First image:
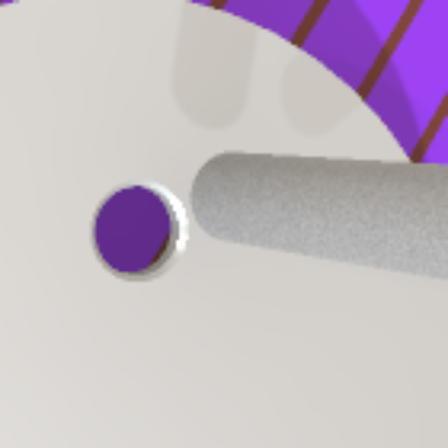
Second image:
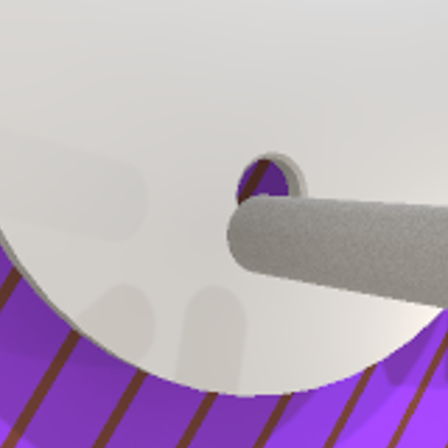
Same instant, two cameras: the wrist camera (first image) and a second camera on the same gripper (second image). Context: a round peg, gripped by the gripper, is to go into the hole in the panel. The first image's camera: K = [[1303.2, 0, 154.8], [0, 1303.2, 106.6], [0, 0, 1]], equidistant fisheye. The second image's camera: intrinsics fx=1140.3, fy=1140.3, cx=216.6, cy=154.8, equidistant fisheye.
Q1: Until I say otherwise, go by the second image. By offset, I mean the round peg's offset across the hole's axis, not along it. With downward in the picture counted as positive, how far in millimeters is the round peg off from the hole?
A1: +6 mm

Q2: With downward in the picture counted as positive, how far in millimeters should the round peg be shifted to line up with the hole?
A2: -6 mm

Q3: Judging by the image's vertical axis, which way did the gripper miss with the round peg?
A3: Down

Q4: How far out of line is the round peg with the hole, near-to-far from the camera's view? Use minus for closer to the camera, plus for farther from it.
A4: -8 mm

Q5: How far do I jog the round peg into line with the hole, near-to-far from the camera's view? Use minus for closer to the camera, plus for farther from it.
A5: +8 mm

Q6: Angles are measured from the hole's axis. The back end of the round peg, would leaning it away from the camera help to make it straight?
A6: Yes
